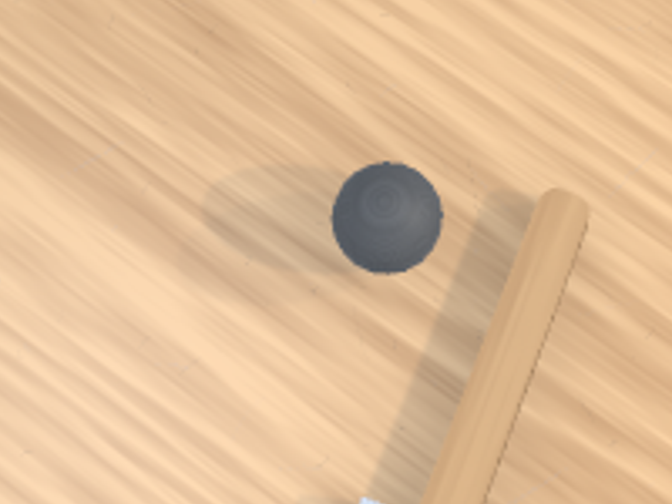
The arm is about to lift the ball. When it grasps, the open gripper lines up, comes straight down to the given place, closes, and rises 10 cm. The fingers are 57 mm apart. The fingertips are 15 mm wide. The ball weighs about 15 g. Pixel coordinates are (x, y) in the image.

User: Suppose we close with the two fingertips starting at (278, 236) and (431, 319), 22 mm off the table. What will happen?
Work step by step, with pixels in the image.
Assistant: Way in: clear.
The fingers overlap it by 6 mm from their tips.
They only catch its edge, so the first finger pushes it aside.
Answer: A finger catches its edge, and pushes it aside.
